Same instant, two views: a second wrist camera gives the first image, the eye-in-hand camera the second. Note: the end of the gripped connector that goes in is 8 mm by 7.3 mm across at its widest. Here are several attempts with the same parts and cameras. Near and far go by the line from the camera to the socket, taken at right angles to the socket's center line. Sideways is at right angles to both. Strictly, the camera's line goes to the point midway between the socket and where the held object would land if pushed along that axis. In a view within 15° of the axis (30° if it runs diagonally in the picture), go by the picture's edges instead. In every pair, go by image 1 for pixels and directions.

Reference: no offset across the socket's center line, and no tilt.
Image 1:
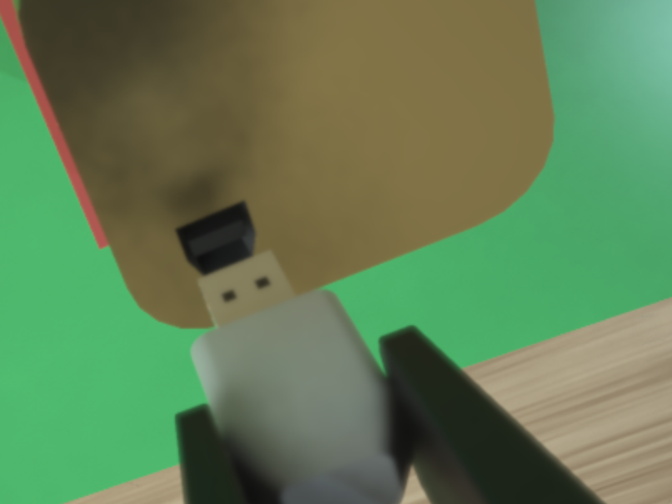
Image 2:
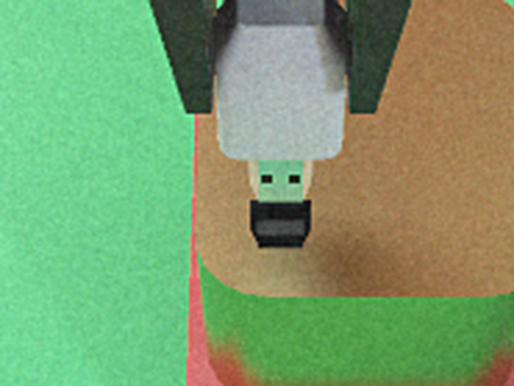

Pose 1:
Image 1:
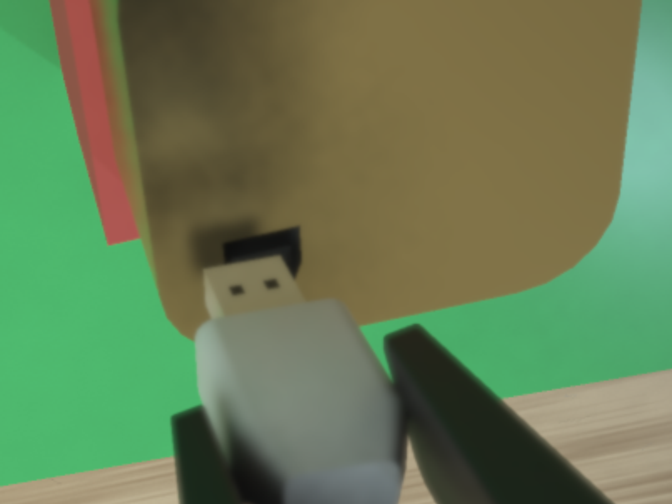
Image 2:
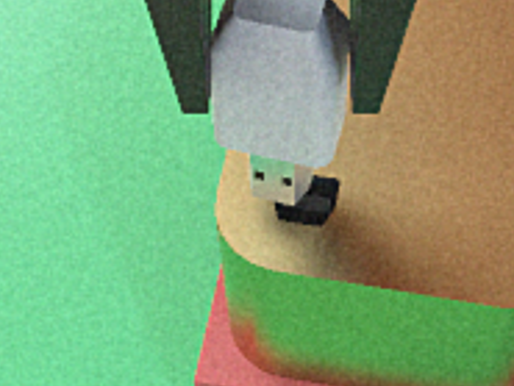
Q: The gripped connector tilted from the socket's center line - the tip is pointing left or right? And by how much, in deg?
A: left, 1.4°

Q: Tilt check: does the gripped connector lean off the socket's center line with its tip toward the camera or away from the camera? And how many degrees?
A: away, 1.7°

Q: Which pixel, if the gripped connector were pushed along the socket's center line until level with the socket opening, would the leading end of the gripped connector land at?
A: (233, 270)
